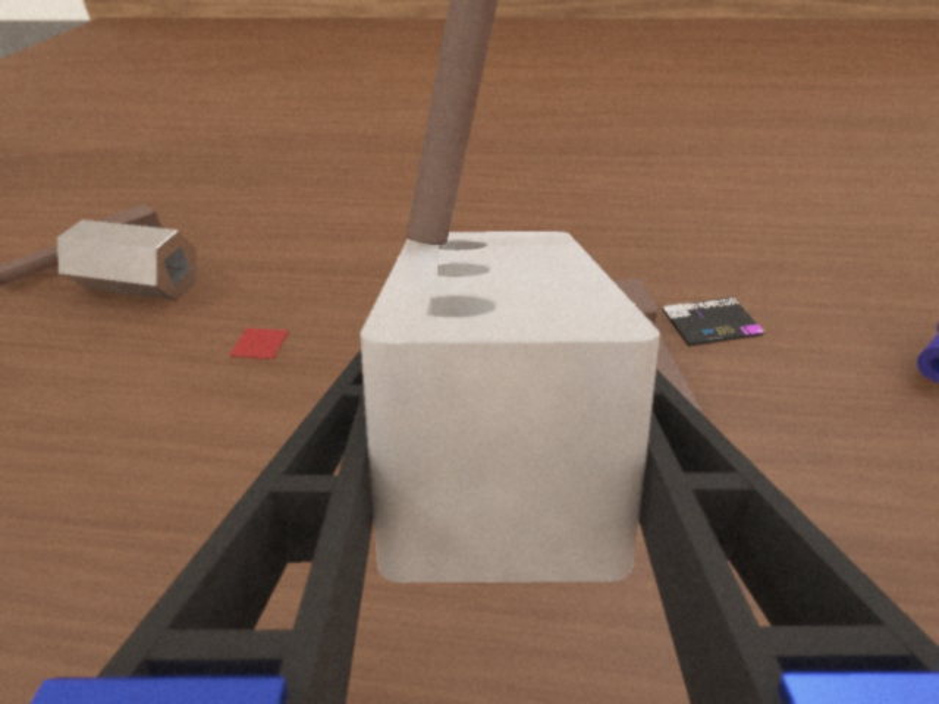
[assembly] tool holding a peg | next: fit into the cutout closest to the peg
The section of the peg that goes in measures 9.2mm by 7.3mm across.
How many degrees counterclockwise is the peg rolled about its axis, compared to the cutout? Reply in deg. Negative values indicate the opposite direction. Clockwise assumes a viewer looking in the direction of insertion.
-5
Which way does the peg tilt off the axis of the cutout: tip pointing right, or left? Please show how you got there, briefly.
Tip at (422, 238)
30 mm back along its center line: (456, 64)
If it were straight, that would be at (417, 60)
The difference has a component of 39.6 px right
At about 5.94 px/mm, that's 39.6 / 5.94 = 6.7 mm
Its back end leans asin(6.7 / 30) = 13° that way, so its tip points left
So: left
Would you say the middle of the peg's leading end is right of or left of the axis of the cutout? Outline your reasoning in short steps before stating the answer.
Tip at (422, 238), cutout at (458, 244)
Gap along the axis ≈ 1.1 mm
Pushed straight in, it lands at (422, 244)
Its miss has a component of 35.7 px left
Scale that way ≈ 5.38 px/mm
Offset = 35.7 / 5.38 = 6.6 mm
So: left
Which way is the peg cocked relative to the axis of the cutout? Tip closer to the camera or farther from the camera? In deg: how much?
1 degree farther
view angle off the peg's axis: 79 degrees
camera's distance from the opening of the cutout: 11.5 cm
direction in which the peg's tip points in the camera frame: [-0.22, 0.91, 0.35]
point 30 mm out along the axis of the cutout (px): (456, 66)
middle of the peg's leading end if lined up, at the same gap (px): (458, 238)
